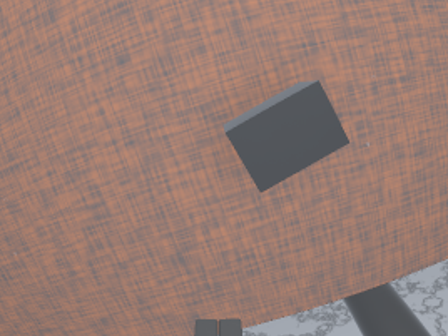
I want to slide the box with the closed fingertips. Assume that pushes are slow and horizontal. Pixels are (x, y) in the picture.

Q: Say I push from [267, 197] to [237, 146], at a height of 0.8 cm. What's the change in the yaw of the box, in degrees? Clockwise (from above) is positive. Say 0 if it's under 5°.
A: 45
